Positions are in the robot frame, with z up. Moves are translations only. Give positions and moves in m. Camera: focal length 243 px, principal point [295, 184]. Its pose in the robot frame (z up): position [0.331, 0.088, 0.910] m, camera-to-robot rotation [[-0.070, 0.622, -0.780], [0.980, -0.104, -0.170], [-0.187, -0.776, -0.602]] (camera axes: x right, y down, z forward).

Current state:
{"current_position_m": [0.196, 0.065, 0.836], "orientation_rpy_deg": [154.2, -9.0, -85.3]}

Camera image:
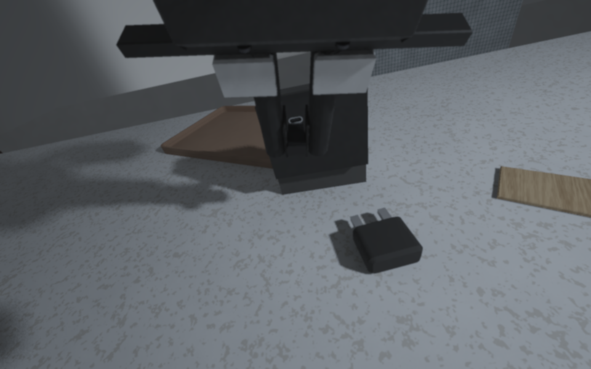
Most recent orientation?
[154.2, -9.0, -85.3]

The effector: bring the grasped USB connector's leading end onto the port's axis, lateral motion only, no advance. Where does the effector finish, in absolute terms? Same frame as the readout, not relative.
[0.196, 0.065, 0.836]
